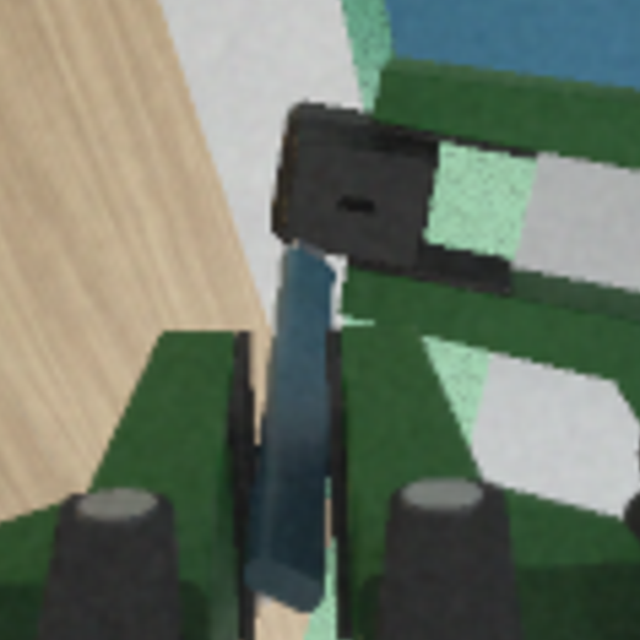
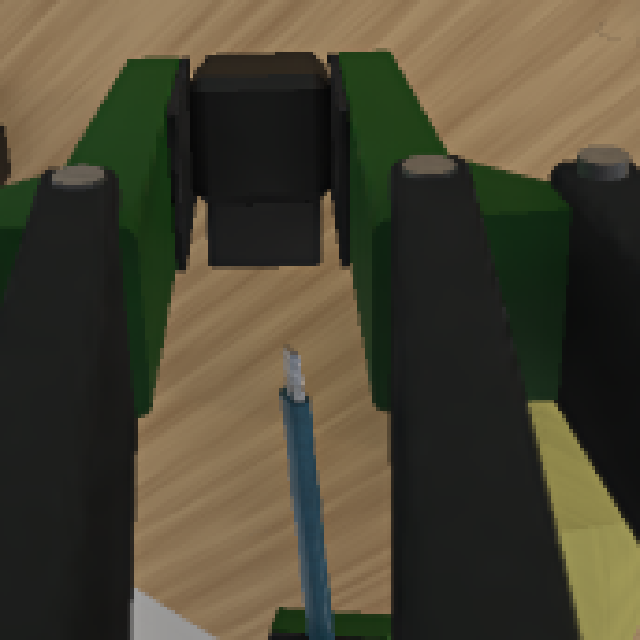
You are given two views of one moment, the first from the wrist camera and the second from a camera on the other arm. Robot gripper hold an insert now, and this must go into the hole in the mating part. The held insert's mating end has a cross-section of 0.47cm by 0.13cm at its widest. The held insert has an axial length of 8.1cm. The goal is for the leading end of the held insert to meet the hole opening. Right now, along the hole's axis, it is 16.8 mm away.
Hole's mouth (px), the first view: (357, 204)
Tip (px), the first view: (309, 248)
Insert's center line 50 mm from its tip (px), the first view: (296, 416)
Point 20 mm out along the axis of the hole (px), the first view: (362, 241)
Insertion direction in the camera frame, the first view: [-0.04, -0.21, 0.98]
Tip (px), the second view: (289, 348)
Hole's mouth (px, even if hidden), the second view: (266, 246)
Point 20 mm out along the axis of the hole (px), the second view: (271, 387)
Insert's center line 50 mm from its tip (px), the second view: (320, 634)
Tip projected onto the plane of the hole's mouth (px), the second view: (285, 233)
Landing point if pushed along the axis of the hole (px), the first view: (308, 217)
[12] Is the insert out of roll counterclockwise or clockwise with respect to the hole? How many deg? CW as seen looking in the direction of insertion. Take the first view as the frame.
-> Hard to tell from this view: probably between 49° clockwise and 16° clockwise. I'd look again from closer, or from another side.
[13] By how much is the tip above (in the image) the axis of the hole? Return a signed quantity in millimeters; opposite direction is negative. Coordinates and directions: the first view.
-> -2
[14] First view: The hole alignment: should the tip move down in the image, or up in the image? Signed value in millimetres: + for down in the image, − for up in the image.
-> -2
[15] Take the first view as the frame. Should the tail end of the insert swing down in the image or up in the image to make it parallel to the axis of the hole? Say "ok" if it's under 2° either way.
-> Up
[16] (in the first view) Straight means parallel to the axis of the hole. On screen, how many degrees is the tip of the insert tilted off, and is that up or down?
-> 4°, up
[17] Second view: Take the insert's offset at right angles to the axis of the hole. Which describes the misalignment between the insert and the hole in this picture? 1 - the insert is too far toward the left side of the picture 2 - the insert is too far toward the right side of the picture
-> 2
